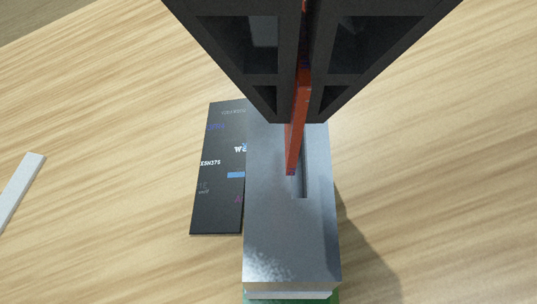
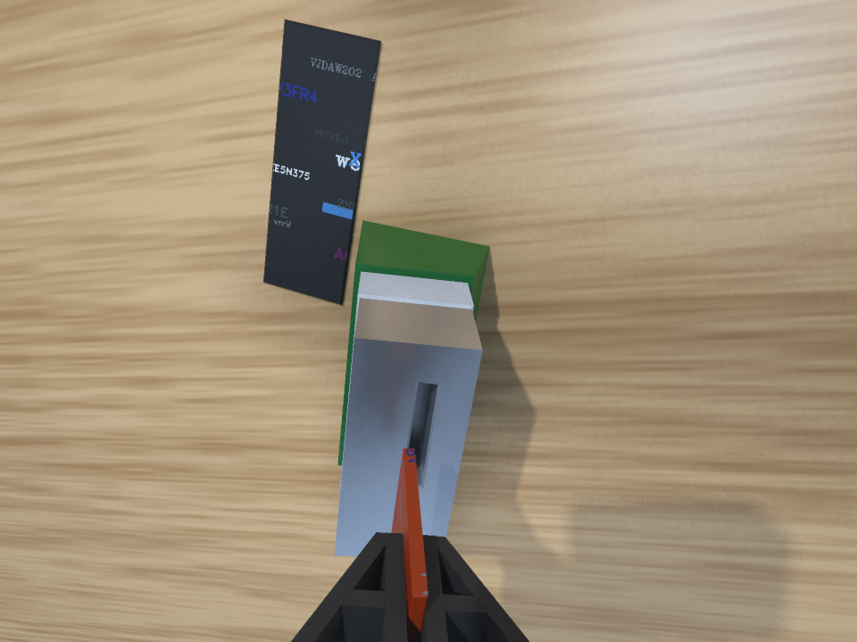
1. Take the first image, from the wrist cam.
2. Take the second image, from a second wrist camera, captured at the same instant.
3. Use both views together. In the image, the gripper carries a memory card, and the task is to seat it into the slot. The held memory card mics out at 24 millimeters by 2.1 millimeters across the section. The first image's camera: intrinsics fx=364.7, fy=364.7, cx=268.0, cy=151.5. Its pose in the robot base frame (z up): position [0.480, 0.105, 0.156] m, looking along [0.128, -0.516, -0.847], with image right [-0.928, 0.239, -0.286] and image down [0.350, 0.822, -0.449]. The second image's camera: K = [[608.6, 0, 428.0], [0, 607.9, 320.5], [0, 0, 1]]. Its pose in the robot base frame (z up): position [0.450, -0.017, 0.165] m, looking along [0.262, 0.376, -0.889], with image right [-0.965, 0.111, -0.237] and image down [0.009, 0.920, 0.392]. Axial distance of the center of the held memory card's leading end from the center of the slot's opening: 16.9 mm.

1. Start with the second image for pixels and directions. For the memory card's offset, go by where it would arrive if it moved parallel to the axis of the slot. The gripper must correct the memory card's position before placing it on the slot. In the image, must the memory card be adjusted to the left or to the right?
To the right
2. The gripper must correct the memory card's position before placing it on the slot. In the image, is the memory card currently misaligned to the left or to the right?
To the left
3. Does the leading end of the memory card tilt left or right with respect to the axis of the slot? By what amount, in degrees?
1.6° left
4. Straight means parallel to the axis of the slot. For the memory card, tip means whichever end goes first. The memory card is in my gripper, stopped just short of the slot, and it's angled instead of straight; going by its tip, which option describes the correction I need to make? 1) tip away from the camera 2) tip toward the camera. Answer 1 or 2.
2
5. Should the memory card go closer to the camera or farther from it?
Closer
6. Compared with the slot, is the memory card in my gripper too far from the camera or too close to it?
It's too far from the camera.
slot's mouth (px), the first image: (298, 156)
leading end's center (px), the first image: (288, 133)
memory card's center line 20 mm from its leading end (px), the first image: (295, 79)
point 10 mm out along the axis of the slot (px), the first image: (301, 139)
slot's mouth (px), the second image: (419, 437)
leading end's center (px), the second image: (401, 501)
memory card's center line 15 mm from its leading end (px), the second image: (404, 563)
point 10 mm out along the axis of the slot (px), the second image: (421, 469)
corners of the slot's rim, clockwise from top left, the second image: (418, 384), (437, 386), (421, 486), (403, 485)
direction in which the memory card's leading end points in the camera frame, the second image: [-0.08, -0.41, 0.91]
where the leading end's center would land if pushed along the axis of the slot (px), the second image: (400, 444)
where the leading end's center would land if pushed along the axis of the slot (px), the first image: (285, 162)
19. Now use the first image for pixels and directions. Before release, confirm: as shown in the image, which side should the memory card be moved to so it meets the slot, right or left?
Right
